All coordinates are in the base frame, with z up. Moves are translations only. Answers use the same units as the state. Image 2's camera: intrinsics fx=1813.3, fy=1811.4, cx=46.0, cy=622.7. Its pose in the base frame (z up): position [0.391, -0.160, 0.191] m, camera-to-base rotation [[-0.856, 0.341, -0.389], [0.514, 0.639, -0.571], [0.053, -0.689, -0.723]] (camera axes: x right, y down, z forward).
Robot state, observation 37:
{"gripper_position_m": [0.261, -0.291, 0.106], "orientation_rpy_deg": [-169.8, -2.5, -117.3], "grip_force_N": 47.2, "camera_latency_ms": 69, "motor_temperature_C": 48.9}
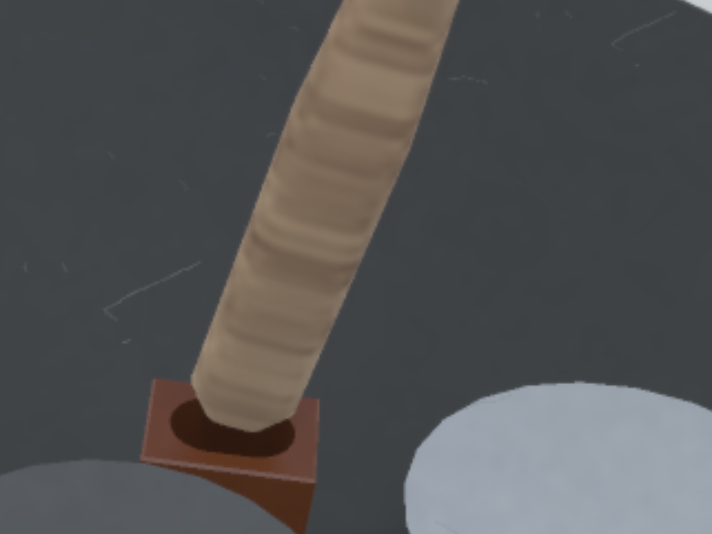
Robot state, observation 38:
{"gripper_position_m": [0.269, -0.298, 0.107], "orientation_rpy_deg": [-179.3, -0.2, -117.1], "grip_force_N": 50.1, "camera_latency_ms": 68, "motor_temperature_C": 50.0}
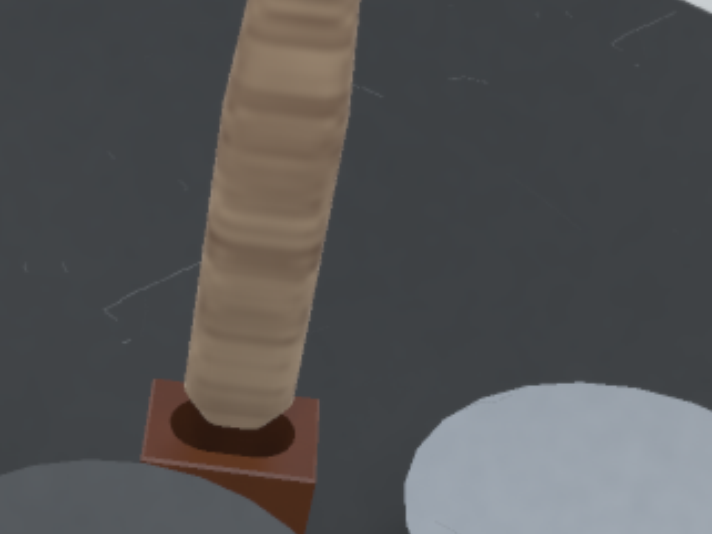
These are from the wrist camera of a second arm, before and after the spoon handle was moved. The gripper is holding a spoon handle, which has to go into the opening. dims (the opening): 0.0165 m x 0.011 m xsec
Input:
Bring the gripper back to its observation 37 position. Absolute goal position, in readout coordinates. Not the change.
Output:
[0.261, -0.291, 0.106]
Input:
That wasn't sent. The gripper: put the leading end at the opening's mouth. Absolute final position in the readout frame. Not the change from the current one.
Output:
[0.269, -0.298, 0.105]
